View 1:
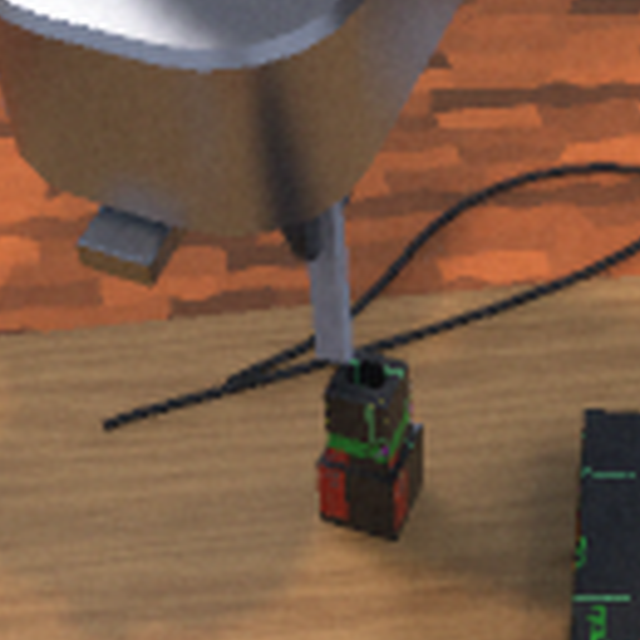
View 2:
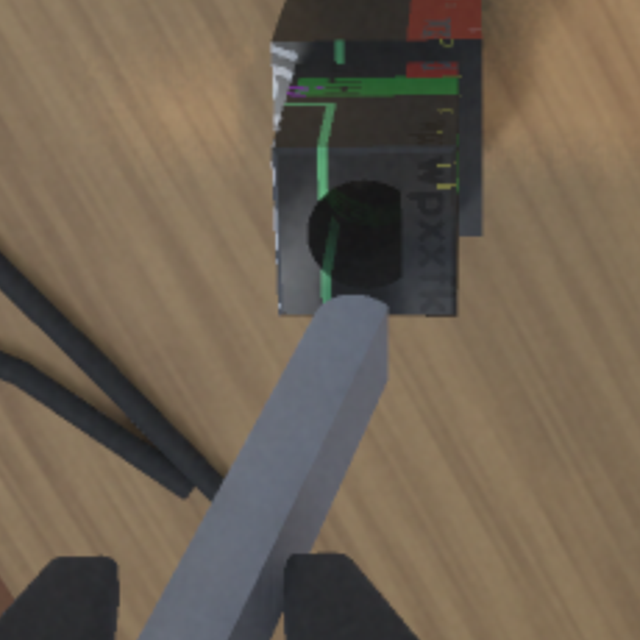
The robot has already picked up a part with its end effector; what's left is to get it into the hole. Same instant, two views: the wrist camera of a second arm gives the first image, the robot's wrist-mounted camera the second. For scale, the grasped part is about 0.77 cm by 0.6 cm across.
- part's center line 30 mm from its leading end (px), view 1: (324, 227)
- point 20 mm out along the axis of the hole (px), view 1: (362, 307)
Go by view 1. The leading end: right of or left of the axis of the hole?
left
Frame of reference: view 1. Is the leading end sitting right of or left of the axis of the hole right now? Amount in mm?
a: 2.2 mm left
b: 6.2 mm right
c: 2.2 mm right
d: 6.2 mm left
d
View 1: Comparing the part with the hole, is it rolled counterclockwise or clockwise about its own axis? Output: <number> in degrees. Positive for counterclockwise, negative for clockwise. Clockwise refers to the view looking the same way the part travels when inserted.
-2
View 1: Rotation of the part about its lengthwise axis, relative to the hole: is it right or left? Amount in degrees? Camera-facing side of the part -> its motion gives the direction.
left, 2°
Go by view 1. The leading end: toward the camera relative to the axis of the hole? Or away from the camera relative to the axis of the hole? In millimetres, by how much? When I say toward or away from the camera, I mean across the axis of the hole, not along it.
away, 3.2 mm
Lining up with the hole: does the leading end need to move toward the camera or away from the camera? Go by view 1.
toward
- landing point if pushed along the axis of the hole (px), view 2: (362, 319)
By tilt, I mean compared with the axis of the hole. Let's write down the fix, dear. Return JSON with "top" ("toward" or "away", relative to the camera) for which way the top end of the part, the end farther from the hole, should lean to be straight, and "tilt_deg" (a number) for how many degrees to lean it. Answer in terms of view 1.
{"top": "toward", "tilt_deg": 13}
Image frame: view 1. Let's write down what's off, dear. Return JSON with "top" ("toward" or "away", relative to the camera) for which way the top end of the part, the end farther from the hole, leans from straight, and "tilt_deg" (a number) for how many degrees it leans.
{"top": "away", "tilt_deg": 13}
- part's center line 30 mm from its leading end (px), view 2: (237, 586)
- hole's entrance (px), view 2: (365, 235)
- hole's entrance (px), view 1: (366, 376)
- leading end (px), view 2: (359, 339)
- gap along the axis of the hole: 3.6 mm
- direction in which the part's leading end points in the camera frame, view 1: [0.08, 0.80, 0.59]
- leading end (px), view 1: (334, 354)
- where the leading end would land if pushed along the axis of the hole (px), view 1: (335, 366)
